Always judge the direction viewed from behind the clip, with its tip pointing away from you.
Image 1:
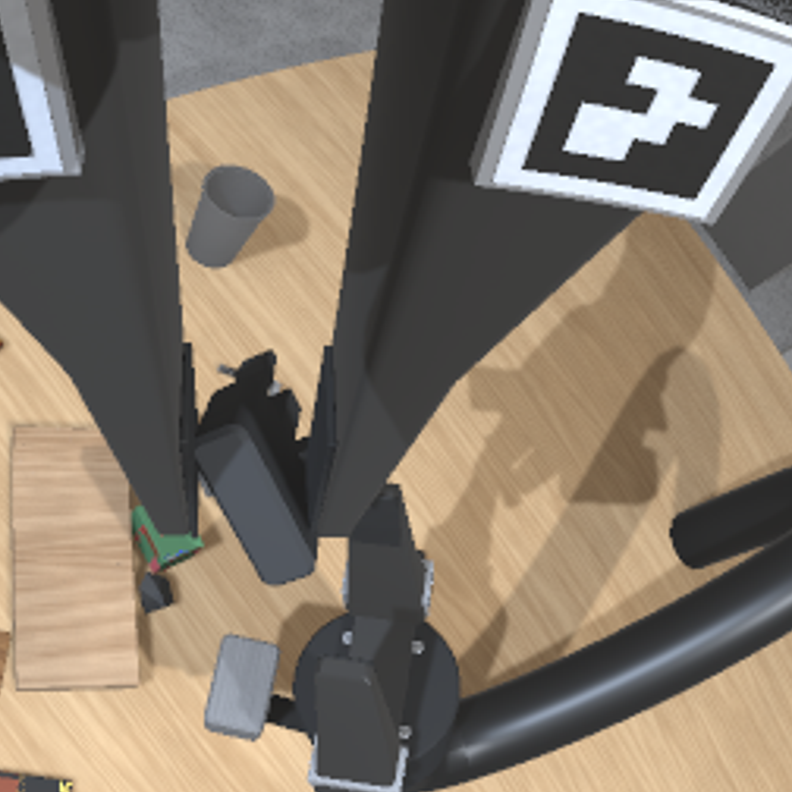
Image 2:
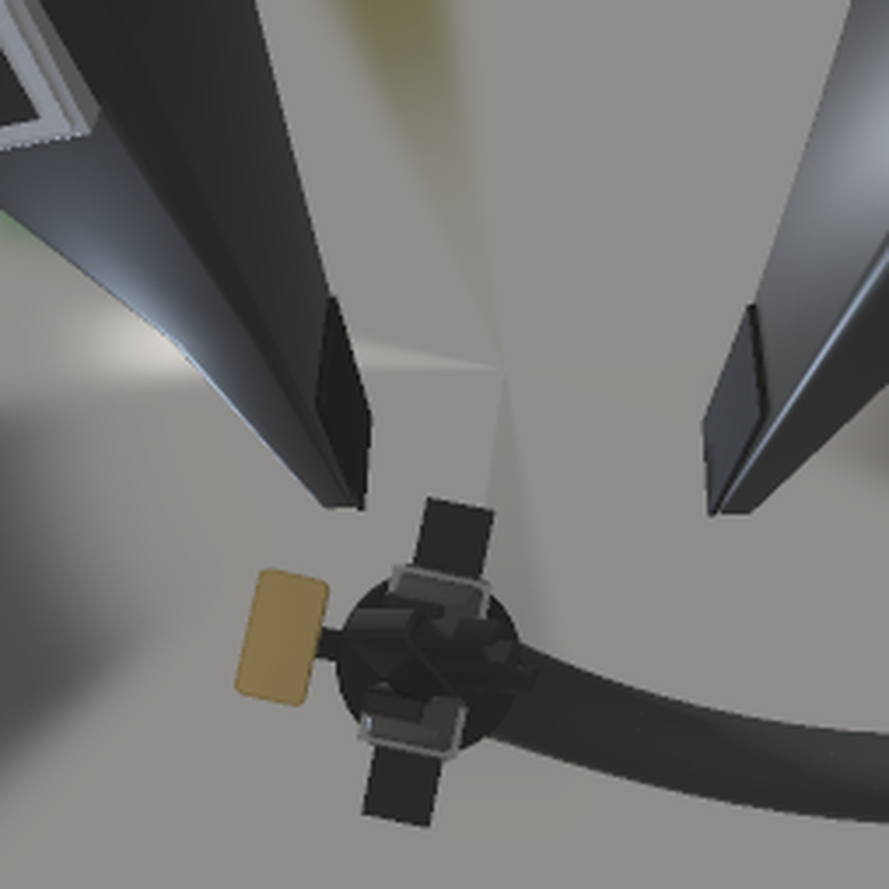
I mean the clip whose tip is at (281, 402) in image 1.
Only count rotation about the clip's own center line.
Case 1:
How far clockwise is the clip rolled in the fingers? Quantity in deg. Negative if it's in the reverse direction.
-27.4

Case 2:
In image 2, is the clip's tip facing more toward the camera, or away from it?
Toward

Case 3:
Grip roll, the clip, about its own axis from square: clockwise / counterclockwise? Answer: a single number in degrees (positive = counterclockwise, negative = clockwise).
27.4
